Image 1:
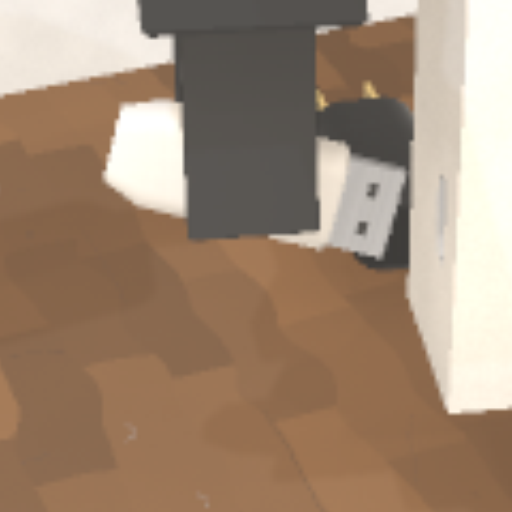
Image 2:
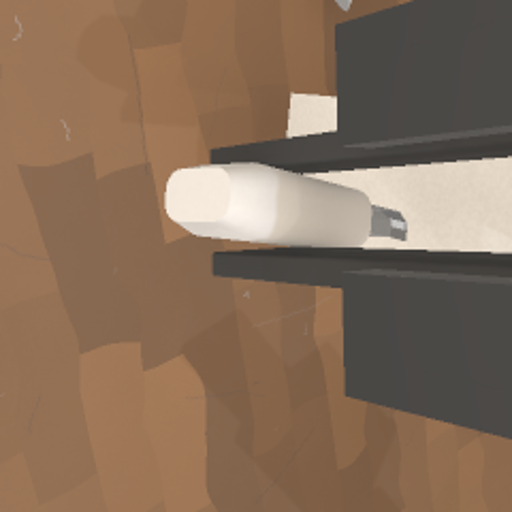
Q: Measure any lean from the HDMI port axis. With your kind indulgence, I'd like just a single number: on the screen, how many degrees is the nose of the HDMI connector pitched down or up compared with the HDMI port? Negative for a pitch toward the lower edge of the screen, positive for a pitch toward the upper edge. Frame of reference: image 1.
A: -18°

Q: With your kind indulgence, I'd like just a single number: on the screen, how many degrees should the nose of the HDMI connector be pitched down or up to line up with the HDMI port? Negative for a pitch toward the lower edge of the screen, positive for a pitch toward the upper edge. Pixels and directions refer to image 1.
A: +18°

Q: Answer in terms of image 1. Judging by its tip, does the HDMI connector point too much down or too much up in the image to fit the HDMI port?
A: down

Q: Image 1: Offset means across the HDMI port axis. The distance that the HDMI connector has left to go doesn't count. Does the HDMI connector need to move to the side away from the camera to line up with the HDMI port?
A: Yes

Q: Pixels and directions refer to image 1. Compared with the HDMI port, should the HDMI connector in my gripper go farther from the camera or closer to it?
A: It should go farther from the camera.

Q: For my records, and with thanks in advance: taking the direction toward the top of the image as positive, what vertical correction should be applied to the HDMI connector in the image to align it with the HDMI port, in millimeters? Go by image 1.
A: -1 mm

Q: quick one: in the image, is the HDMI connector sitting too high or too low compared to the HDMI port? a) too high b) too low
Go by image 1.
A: a
